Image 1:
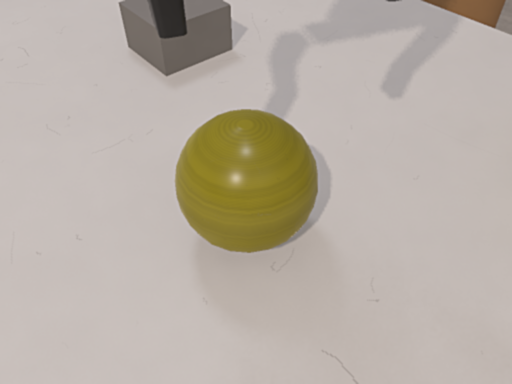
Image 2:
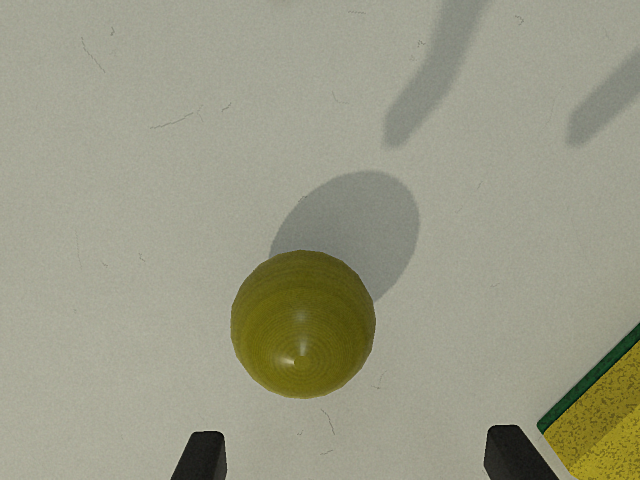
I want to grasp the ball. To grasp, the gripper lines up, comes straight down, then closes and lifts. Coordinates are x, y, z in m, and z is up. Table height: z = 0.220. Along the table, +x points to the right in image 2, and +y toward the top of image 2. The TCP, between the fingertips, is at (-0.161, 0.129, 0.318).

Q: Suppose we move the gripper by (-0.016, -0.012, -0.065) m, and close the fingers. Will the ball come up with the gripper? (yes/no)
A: yes

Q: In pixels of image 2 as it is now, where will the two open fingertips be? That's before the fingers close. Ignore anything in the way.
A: (218, 354) and (379, 351)
